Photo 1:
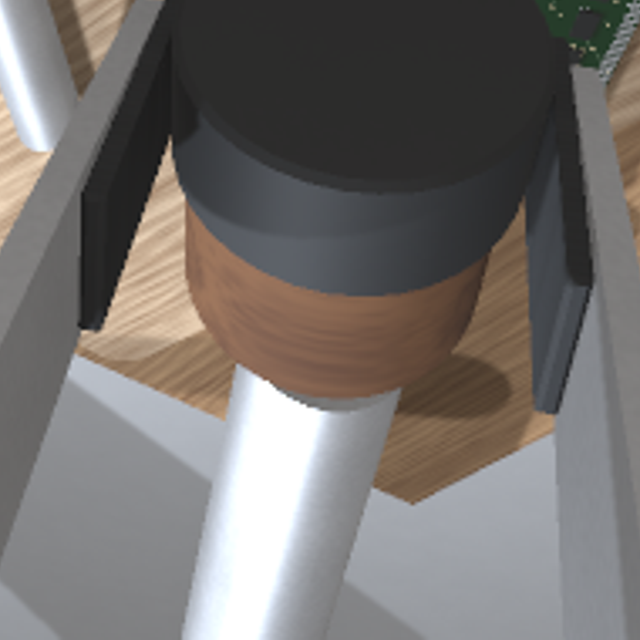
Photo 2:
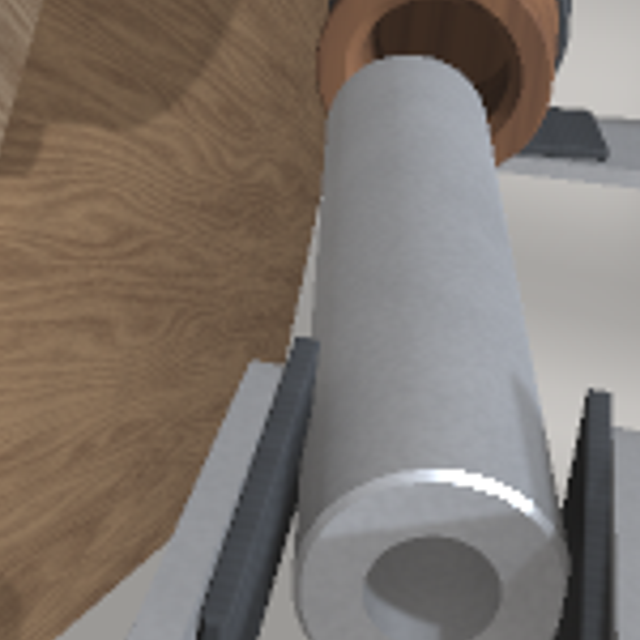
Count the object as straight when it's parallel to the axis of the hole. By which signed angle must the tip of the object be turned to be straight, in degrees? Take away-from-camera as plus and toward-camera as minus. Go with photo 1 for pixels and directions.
-8°
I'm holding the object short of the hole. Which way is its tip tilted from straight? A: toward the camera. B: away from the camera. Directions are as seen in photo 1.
B
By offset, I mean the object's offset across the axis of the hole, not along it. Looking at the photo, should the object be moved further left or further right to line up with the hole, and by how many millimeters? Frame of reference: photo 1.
Further left, 1 mm
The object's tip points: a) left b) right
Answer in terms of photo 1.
b
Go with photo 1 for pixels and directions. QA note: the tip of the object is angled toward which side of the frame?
Right
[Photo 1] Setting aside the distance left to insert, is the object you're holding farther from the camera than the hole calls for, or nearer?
Farther
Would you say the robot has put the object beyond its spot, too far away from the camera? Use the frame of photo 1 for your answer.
Yes
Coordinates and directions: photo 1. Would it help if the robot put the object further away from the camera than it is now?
No
